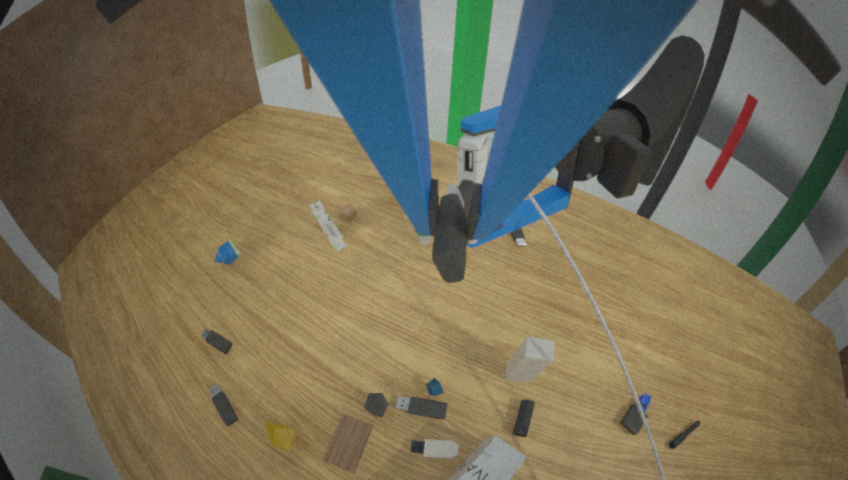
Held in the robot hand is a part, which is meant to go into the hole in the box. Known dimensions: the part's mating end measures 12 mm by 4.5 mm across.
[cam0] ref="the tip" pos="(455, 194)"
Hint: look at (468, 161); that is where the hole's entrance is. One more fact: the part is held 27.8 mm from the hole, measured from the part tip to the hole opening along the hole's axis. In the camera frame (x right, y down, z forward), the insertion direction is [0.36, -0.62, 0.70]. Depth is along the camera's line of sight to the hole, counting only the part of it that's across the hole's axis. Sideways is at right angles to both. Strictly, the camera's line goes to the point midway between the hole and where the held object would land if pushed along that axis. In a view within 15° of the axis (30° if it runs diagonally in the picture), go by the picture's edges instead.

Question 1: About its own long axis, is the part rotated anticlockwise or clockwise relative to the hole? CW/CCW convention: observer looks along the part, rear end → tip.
Anticlockwise
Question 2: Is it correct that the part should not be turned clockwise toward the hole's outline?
No
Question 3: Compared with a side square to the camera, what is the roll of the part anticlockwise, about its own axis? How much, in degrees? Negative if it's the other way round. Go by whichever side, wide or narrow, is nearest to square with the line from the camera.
23
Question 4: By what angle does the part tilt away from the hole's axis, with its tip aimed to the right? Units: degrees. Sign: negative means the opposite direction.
-13
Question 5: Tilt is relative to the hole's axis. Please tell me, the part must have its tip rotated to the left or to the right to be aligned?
To the right.
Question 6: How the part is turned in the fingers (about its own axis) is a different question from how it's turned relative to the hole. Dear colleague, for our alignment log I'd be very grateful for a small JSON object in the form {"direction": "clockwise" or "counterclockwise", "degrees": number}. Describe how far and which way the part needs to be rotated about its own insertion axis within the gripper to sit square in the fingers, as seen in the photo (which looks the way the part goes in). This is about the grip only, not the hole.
{"direction": "clockwise", "degrees": 24}
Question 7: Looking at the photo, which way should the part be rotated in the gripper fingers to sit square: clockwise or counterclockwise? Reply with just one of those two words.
clockwise
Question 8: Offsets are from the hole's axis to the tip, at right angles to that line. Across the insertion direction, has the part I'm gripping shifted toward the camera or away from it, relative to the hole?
It has shifted away from the camera.
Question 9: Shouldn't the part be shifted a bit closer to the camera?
Yes
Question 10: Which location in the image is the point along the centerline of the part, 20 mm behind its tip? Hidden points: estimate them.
(453, 220)
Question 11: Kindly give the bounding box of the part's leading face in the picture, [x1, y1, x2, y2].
[447, 182, 464, 205]
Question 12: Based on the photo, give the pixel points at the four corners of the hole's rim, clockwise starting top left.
(464, 150), (473, 151), (472, 171), (464, 170)
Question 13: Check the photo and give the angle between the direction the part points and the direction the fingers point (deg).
58
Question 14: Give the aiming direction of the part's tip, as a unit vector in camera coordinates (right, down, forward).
[0.12, -0.67, 0.73]
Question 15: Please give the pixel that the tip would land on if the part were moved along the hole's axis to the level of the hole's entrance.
(470, 168)
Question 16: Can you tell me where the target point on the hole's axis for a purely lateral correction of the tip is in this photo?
(453, 185)
